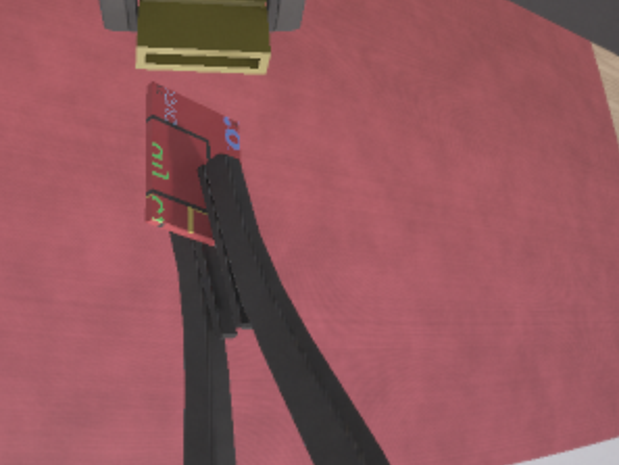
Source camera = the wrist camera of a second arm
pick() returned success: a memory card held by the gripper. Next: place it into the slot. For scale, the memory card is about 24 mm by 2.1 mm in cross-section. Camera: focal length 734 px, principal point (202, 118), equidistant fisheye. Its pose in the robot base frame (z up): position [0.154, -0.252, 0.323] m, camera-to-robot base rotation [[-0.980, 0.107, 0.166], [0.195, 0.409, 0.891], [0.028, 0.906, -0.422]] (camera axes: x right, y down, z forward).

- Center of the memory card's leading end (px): (193, 104)
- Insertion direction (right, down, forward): [-0.01, -0.83, 0.56]
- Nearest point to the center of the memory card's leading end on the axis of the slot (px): (203, 103)
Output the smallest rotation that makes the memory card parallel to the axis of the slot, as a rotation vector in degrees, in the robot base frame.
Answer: [-1, 2, 0]
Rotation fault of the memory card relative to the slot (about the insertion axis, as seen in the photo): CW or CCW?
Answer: CW
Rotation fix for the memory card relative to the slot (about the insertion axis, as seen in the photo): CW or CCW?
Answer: CCW
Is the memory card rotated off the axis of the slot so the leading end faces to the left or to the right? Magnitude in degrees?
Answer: Left, 1°
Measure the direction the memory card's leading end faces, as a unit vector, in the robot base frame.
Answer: [0.04, 0.18, -0.98]
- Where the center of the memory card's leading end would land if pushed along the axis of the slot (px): (193, 61)
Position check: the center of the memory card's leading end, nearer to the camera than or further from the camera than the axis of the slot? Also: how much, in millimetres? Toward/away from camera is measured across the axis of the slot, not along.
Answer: Further, 0.3 mm
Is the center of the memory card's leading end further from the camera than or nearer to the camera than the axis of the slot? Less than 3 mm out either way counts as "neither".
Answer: neither
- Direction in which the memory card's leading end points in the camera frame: [-0.04, -0.81, 0.58]
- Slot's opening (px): (202, 60)
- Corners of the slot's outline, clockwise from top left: (145, 53), (260, 58), (258, 68), (145, 63)
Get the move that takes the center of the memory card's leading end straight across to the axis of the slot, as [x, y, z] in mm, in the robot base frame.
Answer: [-2.0, 0.1, 0.0]
